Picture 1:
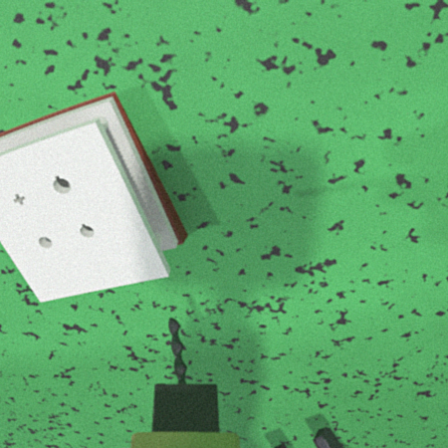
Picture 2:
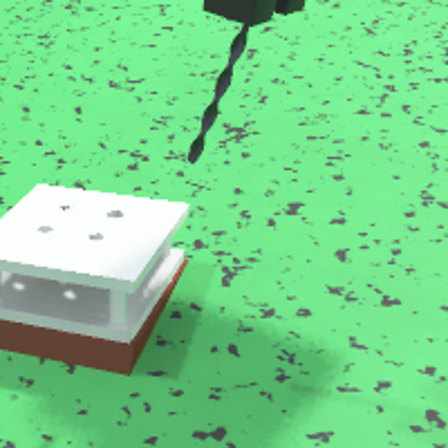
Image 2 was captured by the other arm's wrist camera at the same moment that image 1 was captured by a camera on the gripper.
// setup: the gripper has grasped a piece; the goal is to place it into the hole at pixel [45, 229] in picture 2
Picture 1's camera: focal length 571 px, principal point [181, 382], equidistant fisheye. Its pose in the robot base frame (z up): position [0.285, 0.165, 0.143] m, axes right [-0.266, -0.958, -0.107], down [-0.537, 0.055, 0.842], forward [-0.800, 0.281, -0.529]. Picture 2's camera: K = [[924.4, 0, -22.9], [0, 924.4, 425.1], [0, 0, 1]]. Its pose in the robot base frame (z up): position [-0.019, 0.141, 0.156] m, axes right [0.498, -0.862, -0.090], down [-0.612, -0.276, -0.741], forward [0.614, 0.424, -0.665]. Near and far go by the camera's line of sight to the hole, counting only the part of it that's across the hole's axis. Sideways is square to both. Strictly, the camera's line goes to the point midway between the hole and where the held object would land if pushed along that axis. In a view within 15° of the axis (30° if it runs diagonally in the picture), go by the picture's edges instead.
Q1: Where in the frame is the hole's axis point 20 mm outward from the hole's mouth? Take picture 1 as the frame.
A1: [23, 284]
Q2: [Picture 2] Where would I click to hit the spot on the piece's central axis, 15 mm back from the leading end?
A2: [216, 99]
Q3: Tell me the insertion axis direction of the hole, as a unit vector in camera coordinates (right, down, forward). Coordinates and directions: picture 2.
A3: [0.04, 0.82, 0.58]
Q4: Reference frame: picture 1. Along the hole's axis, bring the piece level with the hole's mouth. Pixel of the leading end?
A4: [189, 251]
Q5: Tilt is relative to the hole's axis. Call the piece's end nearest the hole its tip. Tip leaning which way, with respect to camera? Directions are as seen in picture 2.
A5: Away from the camera.
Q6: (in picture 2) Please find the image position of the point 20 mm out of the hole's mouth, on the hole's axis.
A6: [45, 159]
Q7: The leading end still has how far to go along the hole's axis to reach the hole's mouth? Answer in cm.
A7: 2.92 cm
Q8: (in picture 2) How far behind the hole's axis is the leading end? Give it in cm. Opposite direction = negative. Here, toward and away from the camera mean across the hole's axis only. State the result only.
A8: -2.66
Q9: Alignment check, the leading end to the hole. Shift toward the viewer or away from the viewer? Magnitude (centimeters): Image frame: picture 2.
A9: 2.66 cm away
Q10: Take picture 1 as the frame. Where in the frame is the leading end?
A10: [173, 320]
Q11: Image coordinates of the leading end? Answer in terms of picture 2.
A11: [191, 161]
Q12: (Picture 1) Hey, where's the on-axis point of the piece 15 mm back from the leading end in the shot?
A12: [179, 359]
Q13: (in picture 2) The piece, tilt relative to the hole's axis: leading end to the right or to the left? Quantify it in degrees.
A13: 16 degrees left
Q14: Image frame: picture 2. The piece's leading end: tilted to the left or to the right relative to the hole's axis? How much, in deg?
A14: 16 degrees left
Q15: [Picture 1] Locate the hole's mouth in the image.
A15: [45, 242]
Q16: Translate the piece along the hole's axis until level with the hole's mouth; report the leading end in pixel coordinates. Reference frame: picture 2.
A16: [179, 274]
